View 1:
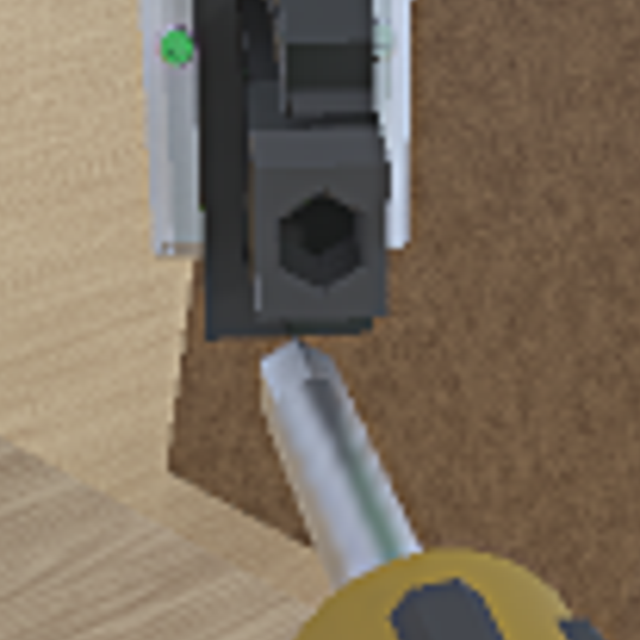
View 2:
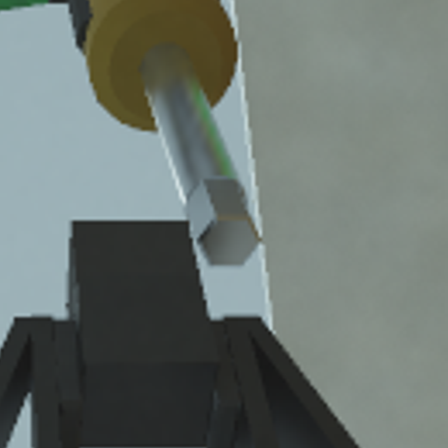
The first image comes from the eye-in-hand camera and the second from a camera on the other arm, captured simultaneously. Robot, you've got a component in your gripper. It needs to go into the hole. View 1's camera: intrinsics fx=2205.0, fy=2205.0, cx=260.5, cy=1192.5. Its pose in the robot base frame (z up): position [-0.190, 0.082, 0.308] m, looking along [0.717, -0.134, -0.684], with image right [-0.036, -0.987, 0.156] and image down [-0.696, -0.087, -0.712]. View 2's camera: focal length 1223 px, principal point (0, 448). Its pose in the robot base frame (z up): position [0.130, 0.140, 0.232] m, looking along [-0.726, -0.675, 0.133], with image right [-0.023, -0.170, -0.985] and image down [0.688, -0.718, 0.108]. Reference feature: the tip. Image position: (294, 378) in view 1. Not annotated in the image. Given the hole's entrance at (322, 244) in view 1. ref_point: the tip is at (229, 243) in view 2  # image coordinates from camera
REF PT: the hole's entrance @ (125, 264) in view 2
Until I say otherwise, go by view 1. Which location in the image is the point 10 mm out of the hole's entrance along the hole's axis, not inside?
(329, 285)
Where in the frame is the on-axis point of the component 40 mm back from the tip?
(376, 570)
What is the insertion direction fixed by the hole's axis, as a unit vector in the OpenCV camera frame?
[-0.04, -0.67, 0.74]
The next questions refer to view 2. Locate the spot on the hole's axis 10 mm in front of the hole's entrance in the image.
(118, 217)
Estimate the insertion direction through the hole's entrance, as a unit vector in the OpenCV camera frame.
[0.01, 0.68, -0.73]
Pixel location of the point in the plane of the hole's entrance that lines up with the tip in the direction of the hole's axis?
(230, 245)
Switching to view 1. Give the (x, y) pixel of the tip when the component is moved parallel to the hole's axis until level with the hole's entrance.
(294, 376)
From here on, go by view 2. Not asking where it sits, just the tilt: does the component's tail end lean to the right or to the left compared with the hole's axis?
left
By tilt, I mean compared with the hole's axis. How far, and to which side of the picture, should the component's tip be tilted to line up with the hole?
2° to the left
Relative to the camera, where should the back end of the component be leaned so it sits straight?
Toward the camera
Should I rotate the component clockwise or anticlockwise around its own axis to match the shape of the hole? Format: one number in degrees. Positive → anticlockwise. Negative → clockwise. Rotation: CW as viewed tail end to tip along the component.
0
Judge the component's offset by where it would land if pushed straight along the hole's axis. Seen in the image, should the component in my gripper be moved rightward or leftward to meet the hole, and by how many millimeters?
Leftward, 12.2 mm
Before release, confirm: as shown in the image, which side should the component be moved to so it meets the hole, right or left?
Left
